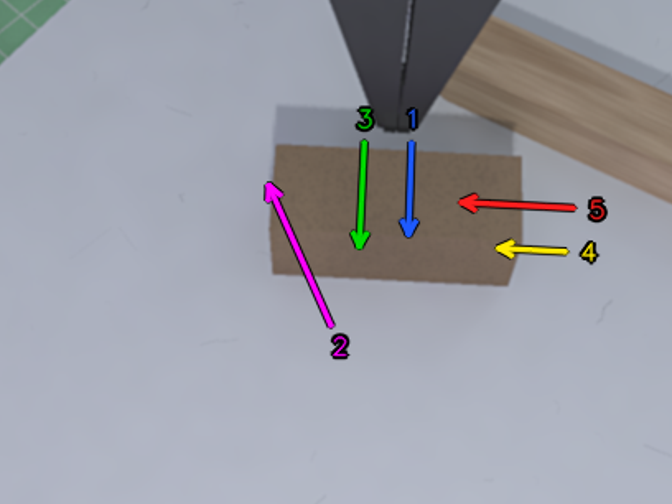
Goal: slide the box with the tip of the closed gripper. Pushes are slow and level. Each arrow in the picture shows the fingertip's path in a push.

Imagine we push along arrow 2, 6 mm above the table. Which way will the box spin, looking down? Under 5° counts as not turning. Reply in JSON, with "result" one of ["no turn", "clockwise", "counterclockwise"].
{"result": "clockwise"}
